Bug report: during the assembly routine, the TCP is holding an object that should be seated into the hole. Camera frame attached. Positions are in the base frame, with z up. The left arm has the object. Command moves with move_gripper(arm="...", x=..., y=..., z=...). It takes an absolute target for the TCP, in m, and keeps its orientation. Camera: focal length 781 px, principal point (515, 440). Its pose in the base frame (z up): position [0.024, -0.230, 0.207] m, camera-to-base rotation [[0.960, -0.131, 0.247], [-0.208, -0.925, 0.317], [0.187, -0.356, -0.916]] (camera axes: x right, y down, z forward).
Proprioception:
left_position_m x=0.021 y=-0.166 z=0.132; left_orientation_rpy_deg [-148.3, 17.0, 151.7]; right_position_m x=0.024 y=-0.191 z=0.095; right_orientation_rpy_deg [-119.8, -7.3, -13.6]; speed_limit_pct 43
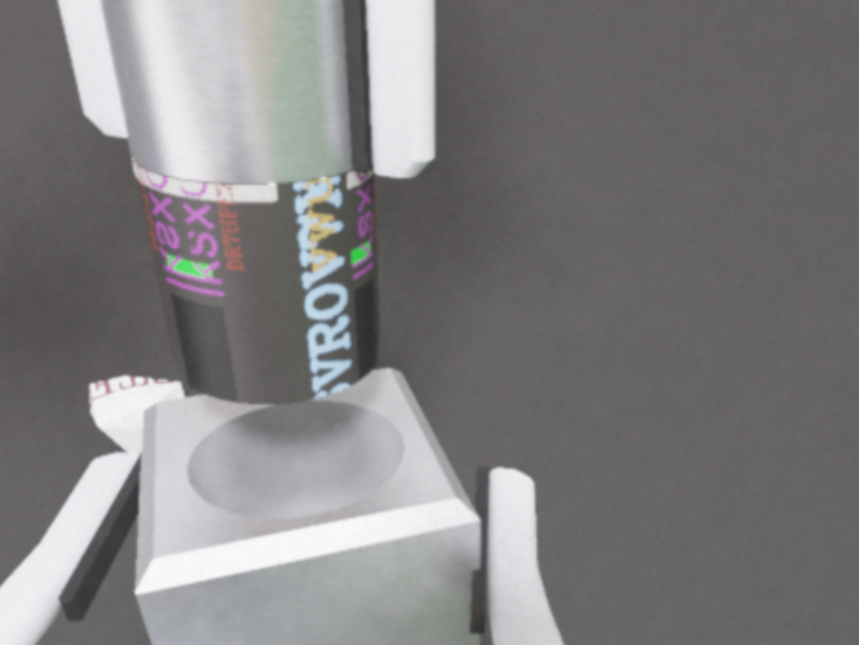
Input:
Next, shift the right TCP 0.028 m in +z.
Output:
move_gripper(arm="right", x=0.024, y=-0.191, z=0.123)
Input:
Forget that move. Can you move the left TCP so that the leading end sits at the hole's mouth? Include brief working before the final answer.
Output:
Now at x=0.021 y=-0.166 z=0.132
Move by x=0.001 y=-0.013 z=-0.003
x: 0.021 + 0.001 = 0.022
y: -0.166 - 0.013 = -0.179
z: 0.132 - 0.003 = 0.129
Answer: move_gripper(arm="left", x=0.022, y=-0.179, z=0.129)
